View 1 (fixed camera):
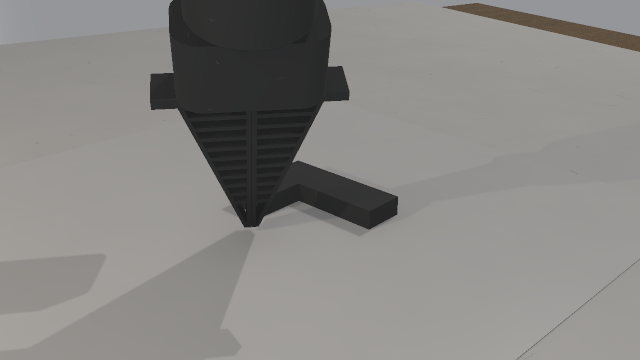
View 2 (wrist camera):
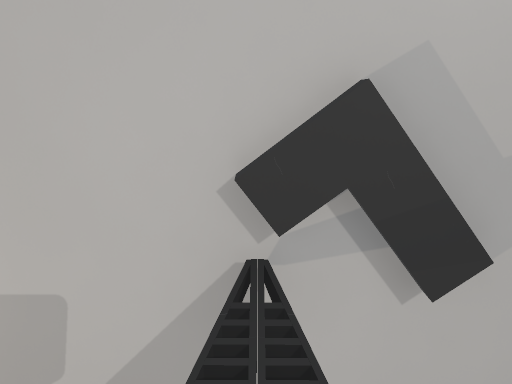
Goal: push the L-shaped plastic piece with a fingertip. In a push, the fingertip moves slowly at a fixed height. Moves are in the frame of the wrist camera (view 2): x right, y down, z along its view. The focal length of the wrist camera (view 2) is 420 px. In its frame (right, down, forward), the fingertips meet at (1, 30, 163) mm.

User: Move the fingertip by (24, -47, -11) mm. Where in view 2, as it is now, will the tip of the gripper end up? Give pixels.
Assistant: (324, 142)

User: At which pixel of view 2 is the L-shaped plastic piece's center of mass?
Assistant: (368, 190)

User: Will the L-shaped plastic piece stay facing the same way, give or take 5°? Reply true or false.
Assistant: false
